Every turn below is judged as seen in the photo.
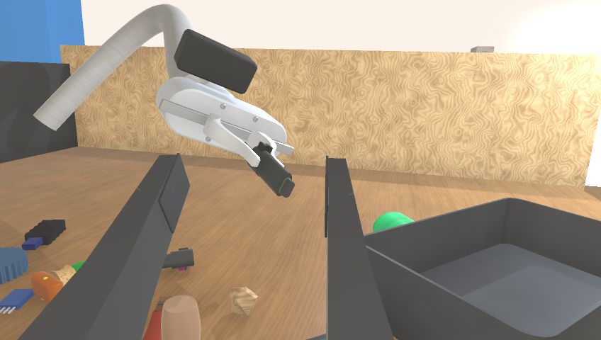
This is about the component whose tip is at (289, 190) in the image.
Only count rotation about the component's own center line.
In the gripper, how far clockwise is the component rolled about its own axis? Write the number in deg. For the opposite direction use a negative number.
0
